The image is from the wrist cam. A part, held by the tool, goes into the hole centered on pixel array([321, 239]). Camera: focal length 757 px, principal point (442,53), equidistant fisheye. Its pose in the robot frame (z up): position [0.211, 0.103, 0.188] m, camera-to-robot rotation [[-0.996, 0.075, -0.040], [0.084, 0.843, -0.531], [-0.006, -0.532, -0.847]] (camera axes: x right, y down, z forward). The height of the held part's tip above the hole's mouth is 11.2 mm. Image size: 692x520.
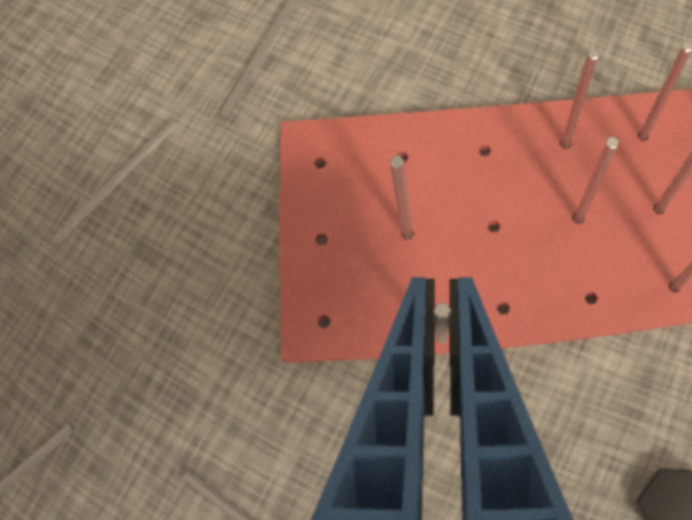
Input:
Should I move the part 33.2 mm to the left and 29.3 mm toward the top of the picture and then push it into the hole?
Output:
Not yet. Swing the part's upper end 5° toward the top of the picture, pivoting on its bottom. Turn it 5° anticlockwise, as seen from its upper end. Then make that move, and push it straight in.

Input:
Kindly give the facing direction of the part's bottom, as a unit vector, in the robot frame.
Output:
[0.00, -0.09, -1.00]

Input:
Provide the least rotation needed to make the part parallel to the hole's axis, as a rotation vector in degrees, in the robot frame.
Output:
[5, 0, 0]

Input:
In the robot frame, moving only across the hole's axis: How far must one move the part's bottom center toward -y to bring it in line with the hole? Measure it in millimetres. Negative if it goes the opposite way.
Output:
32.0

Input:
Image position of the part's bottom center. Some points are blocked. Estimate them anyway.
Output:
(442,338)

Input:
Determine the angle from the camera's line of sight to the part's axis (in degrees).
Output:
6

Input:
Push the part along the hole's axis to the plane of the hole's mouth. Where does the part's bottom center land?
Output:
(442,346)

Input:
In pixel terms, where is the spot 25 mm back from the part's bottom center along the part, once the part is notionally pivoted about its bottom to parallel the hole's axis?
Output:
(441,317)
